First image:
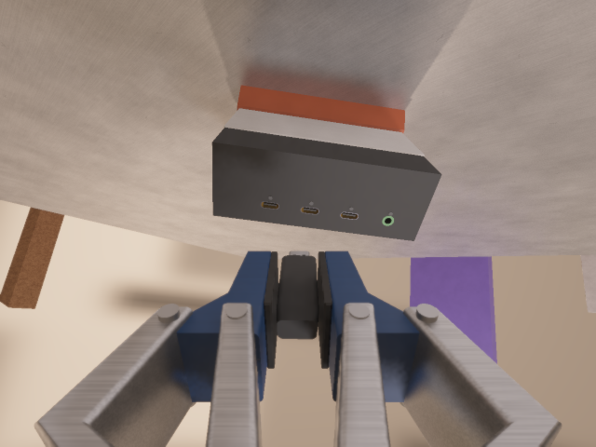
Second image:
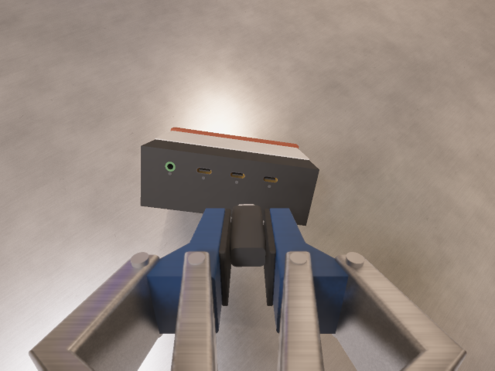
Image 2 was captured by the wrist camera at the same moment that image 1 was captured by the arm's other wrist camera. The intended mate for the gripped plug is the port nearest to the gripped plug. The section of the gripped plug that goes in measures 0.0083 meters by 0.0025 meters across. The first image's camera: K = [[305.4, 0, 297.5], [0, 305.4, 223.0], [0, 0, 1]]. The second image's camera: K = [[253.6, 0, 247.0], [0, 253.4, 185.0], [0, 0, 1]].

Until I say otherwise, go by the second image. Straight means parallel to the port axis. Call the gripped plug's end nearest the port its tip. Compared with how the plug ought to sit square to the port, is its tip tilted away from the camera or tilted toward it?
Toward it
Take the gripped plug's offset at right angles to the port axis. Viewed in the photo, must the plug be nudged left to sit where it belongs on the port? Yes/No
Yes
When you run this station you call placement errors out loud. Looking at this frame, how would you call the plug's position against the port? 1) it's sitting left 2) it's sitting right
2
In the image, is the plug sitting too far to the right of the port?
Yes
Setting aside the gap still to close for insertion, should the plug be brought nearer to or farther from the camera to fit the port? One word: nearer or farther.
nearer
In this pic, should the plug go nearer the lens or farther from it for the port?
Nearer
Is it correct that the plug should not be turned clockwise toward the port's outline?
No
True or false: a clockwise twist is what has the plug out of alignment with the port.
False
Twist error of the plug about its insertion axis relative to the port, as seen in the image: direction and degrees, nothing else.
counterclockwise 8°
